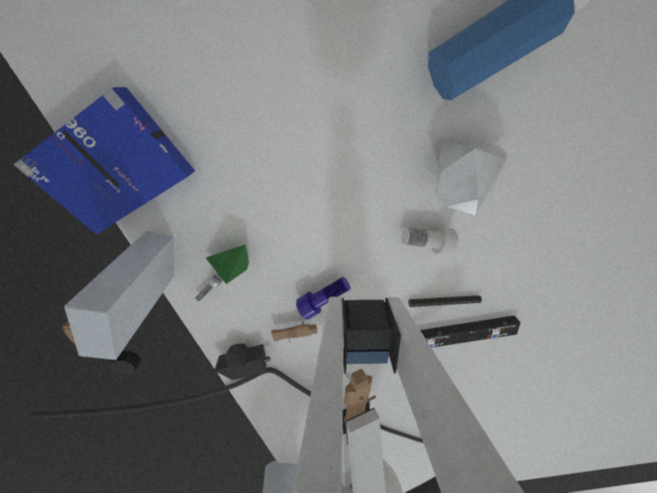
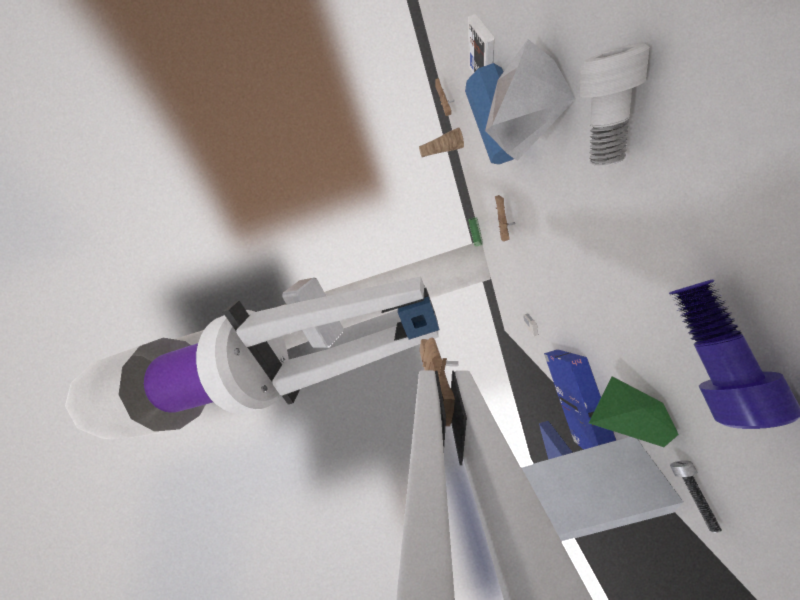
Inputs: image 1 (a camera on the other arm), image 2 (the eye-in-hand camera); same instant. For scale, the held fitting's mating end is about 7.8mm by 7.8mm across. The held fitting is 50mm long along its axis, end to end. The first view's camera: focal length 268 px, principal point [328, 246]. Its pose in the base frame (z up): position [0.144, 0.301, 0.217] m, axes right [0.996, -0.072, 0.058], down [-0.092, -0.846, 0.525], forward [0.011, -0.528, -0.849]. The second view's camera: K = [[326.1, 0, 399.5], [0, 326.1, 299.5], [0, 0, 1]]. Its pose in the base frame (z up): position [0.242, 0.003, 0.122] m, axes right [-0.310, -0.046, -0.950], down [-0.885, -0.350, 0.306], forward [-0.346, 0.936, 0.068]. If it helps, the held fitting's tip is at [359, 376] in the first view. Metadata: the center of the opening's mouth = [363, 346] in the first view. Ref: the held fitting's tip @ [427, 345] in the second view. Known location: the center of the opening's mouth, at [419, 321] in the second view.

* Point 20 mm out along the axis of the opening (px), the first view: [361, 372]
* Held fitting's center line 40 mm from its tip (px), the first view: [355, 412]
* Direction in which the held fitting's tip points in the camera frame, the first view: [0.01, -0.84, -0.54]
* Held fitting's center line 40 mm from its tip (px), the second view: [442, 396]
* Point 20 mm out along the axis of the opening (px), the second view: [421, 339]
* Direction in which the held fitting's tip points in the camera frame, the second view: [-0.08, -0.41, 0.91]
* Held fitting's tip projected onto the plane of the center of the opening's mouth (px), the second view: [422, 320]
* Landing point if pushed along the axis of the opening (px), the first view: [362, 343]

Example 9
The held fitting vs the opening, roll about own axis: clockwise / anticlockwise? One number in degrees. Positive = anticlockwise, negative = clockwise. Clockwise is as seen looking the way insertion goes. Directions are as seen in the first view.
-25.7

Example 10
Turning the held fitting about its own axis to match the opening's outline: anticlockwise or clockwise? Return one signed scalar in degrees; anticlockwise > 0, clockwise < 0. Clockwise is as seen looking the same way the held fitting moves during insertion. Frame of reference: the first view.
25.7

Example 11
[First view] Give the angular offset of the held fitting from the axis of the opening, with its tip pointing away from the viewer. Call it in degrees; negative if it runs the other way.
-3.5

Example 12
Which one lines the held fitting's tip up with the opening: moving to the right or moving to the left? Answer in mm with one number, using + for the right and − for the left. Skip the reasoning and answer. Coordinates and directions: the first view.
1

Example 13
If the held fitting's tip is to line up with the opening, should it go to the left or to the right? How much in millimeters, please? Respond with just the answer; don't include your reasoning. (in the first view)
Right, 1 mm

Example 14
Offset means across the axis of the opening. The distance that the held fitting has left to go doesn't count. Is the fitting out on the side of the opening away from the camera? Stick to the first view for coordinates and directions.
Yes

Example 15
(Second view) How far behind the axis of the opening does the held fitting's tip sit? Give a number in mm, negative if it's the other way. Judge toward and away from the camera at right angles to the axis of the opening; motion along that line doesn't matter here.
0
